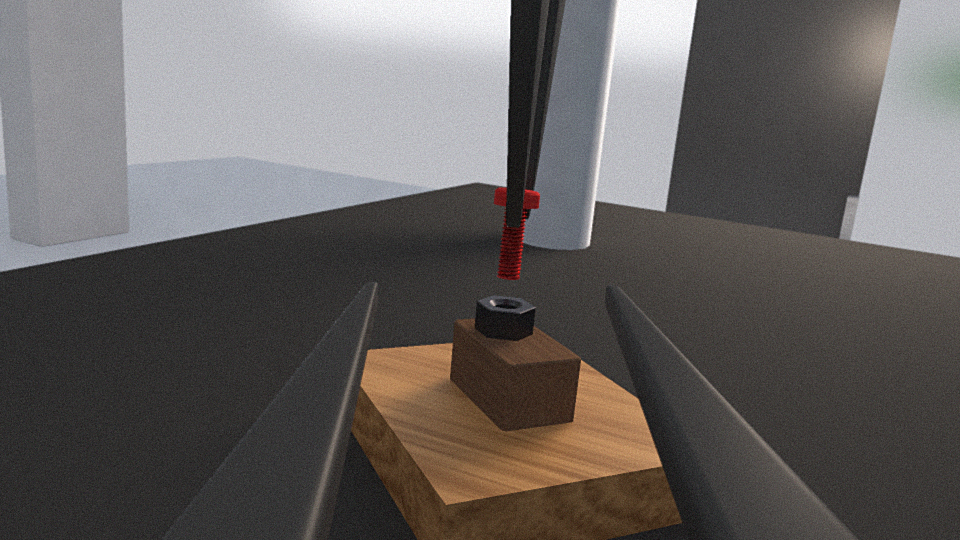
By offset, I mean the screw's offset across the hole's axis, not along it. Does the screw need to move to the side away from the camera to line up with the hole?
Yes
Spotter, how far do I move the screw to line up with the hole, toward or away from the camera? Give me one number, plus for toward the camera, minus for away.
-5.2 mm
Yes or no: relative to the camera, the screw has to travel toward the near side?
No
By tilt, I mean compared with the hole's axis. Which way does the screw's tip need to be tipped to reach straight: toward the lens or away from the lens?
Away from the lens, by 4°.
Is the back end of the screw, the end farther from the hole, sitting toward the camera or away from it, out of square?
Away from it
